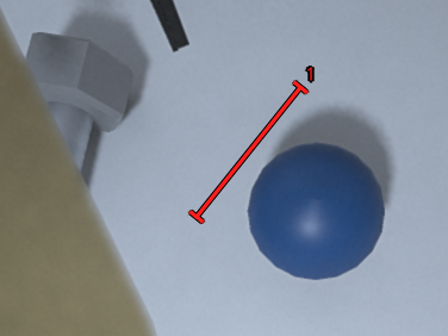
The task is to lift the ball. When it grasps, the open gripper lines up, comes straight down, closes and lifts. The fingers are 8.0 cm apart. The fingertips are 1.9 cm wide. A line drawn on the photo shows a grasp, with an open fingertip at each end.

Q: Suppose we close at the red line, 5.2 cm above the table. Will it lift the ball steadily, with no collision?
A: No
